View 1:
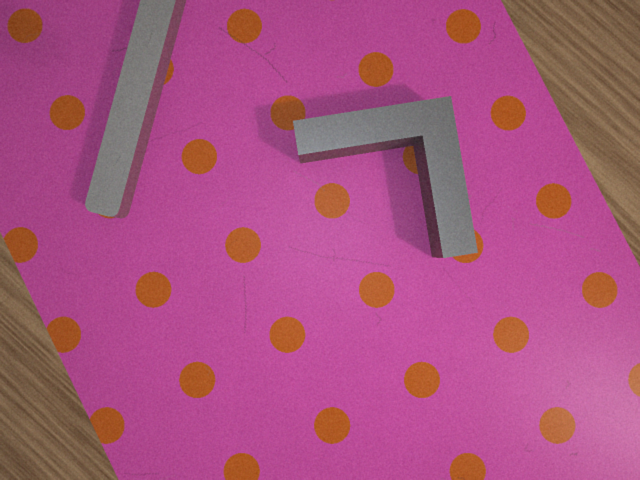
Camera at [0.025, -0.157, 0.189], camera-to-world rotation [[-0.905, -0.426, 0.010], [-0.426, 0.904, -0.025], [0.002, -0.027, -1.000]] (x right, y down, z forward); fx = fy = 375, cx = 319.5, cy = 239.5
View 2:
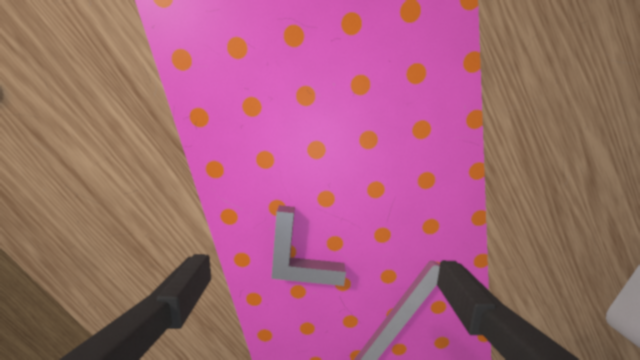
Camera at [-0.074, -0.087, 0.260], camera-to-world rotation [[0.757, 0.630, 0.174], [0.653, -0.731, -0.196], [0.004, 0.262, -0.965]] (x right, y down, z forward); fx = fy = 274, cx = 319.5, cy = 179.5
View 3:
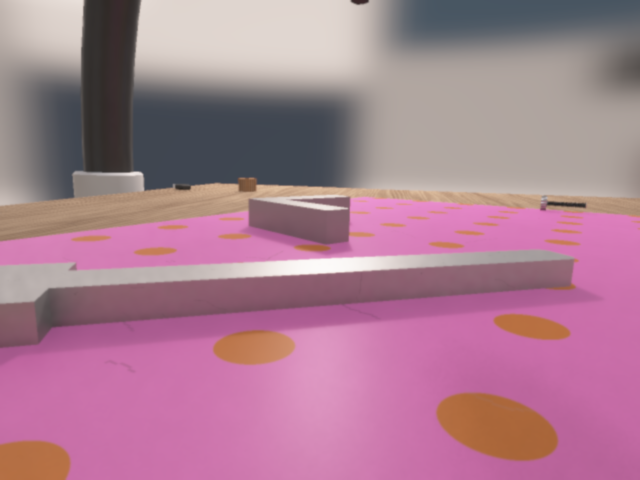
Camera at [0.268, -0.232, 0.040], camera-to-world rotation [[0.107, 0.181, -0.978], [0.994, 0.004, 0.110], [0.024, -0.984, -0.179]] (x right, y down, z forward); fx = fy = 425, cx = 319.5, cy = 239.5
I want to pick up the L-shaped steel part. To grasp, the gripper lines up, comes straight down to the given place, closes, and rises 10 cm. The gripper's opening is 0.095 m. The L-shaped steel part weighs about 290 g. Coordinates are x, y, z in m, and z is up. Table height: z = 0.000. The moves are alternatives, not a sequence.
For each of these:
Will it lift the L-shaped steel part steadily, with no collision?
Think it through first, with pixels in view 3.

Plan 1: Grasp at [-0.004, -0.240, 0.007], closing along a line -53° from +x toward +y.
Open fingertips: [191, 219] and [316, 209]
Their height above the table: 0.007 m
Way in: a finger hits the L-shaped steel part at [317, 196].
Answer: No.

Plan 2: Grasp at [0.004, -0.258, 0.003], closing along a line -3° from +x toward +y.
Open fingertips: [241, 212] and [216, 234]
Their height above the table: 0.003 m
Way in: clear.
Between the pads: nothing. They close 0.005 m to the side of it.
Answer: No.

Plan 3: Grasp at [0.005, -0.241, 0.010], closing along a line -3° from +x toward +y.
Open fingertips: [264, 203] and [251, 221]
Their height above the table: 0.010 m
Way in: clear.
The fingers overlap it by 0.007 m from their tips.
They meet a corner or a slope.
That's too steep for friction to hold.
Answer: No.

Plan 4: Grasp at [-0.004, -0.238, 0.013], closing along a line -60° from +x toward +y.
Open fingertips: [190, 208] and [323, 202]
Their height above the table: 0.013 m
Way in: a finger hits the L-shaped steel part at [319, 196].
Answer: No.
